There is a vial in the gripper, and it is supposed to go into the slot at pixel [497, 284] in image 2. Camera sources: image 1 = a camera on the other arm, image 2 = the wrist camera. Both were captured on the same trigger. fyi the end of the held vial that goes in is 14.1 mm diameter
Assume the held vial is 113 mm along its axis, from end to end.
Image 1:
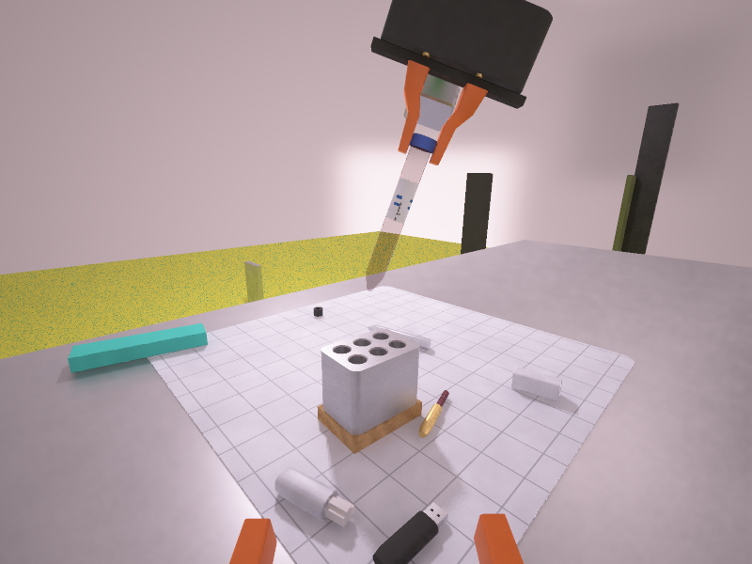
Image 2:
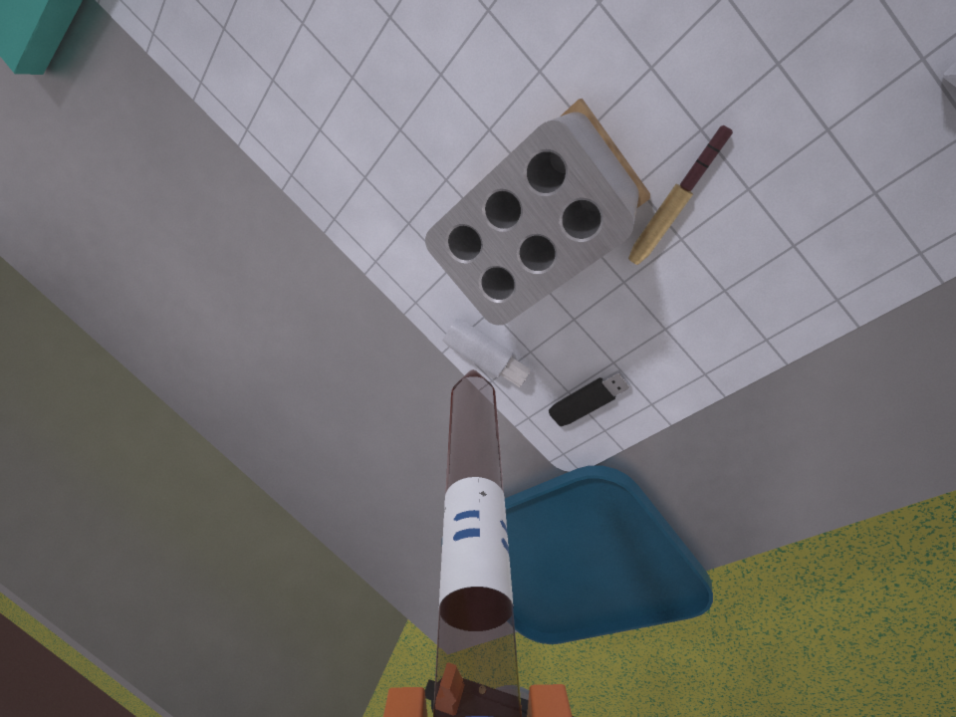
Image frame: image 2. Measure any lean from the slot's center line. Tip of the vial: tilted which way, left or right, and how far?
19° to the left
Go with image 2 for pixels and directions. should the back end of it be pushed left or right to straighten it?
left
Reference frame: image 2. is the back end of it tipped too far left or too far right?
right
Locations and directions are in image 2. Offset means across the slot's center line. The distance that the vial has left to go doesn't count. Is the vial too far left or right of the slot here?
right
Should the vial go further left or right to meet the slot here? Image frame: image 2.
left
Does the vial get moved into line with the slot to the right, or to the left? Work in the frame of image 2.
left
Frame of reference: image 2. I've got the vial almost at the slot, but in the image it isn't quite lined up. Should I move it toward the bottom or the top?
top
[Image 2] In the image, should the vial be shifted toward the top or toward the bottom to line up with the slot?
Toward the top
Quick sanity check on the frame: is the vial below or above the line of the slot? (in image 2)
Below
